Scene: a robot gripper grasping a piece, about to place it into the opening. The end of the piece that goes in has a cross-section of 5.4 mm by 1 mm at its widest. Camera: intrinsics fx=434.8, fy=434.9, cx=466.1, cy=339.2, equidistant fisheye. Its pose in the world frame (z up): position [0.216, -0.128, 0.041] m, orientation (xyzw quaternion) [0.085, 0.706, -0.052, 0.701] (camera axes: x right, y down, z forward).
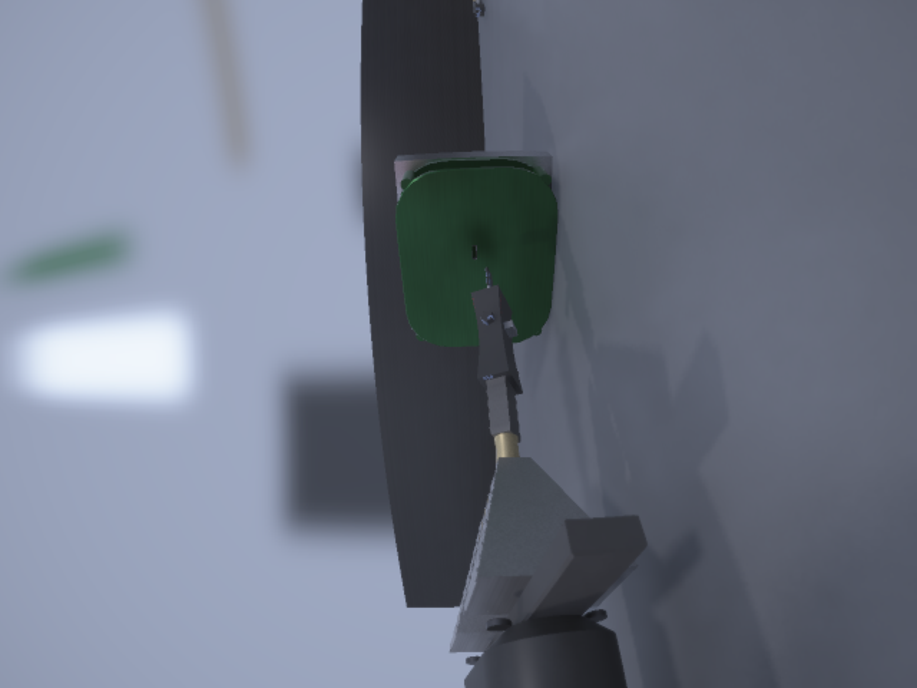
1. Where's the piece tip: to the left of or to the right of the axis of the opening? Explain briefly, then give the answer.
Tip at [488, 270], opening at [474, 252]
Gap along the axis ≈ 13.6 mm
Pushed straight in, it lands at [485, 255]
Its miss has a component of 10.5 px to the right
Scale that way ≈ 2.45 px/mm
Offset = 10.5 / 2.45 = 4.3 mm
=> Right
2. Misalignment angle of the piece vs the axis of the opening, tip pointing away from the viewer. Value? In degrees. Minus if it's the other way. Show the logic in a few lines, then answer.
If it were straight, the piece would be seen about 27° from end-on
It's seen about 45° from end-on
Its rear end leans 45 - 27 = 18° away from the viewer, so its tip points toward the viewer
=> -18
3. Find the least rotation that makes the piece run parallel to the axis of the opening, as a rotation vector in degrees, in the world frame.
[0, 0, 18]
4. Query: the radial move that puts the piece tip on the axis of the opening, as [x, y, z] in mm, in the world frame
[-1.1, -1.0, 4.5]
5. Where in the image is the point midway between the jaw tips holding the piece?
[507, 480]
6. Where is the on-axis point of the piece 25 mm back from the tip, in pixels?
[494, 321]
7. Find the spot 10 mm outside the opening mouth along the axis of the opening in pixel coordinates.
[476, 263]
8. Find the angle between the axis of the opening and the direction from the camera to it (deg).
25 degrees
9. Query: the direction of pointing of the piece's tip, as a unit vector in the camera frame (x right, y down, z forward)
[-0.05, -0.81, 0.59]
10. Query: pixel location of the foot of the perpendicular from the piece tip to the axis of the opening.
[476, 267]
